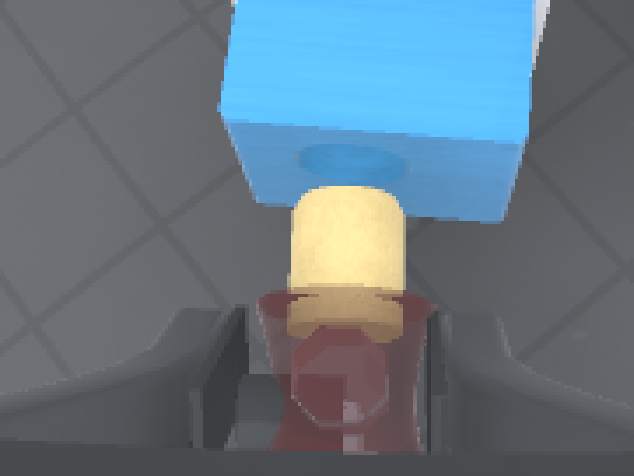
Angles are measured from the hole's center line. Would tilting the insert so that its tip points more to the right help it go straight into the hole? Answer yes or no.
yes
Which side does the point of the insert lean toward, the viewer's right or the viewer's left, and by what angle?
The viewer's left, 4°
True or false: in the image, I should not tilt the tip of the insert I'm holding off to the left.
True
